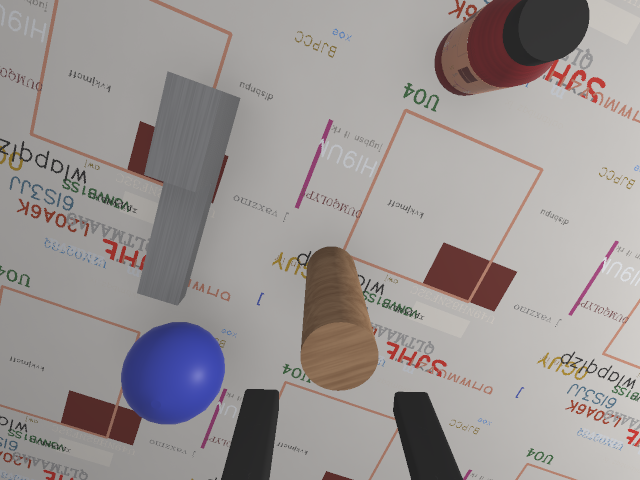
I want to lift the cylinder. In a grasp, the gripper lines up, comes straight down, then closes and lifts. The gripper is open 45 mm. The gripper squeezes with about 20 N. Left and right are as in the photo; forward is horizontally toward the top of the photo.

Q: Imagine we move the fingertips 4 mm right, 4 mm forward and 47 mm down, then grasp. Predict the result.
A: It's held firmly, and lifts cleanly.

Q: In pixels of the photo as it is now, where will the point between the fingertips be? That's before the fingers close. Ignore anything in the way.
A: (339, 331)

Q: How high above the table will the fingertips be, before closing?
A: 88 mm
